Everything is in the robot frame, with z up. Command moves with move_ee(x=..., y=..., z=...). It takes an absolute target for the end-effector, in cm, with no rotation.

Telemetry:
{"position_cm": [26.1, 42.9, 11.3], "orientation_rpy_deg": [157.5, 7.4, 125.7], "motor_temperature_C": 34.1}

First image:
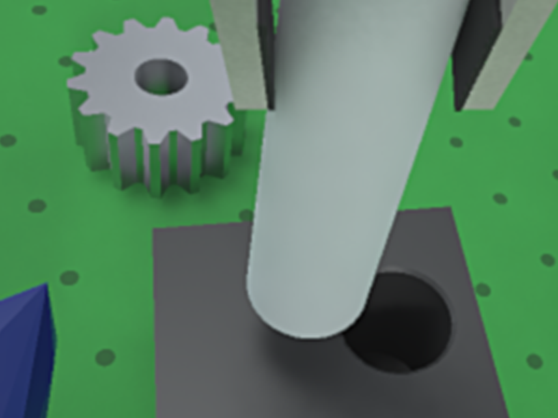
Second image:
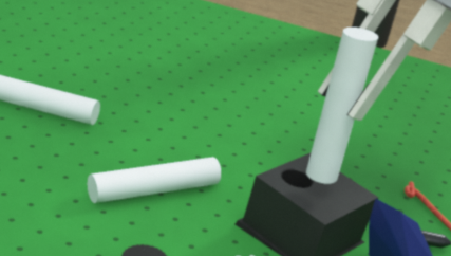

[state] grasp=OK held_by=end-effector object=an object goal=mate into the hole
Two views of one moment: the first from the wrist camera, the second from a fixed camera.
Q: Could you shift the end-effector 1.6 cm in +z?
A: move_ee(x=26.1, y=42.9, z=12.9)
